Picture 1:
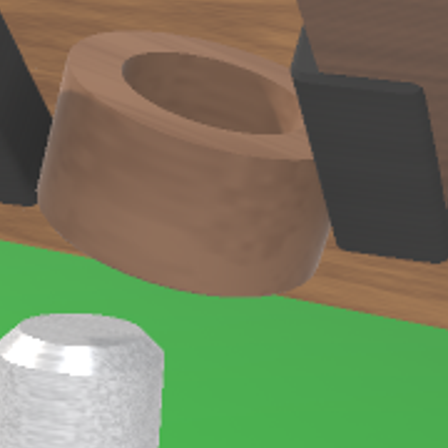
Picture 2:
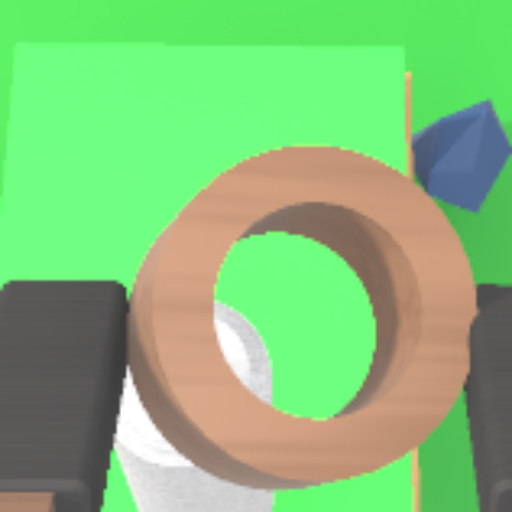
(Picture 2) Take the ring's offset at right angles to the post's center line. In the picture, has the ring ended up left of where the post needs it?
No
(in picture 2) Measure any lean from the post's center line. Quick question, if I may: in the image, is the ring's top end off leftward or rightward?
It is off 13° rightward.
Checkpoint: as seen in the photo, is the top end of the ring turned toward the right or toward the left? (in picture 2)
right
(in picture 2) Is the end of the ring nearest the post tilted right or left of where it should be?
left
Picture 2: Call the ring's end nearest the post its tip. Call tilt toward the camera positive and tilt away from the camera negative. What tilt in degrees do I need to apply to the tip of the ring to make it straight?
+10°
